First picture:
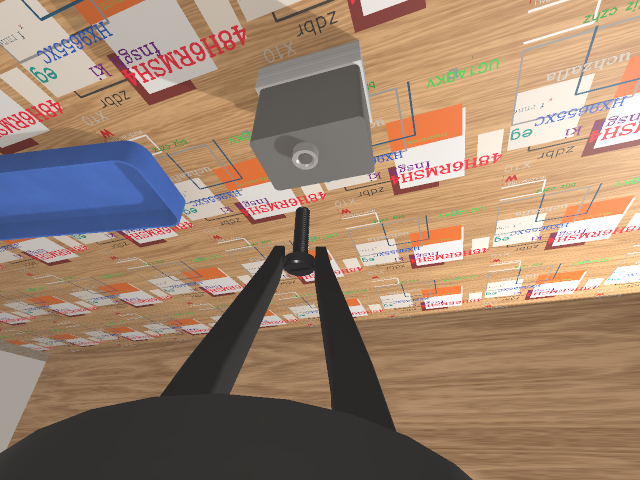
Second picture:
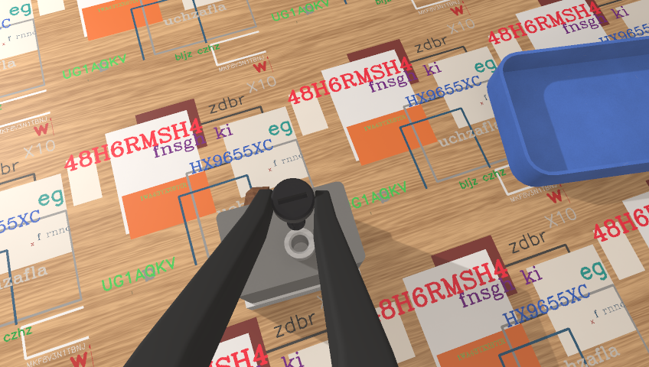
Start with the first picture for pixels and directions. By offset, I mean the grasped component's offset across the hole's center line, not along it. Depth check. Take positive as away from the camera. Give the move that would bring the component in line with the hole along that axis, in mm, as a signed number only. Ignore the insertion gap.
-2
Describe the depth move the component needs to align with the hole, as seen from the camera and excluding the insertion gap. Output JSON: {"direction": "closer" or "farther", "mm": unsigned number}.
{"direction": "closer", "mm": 2}
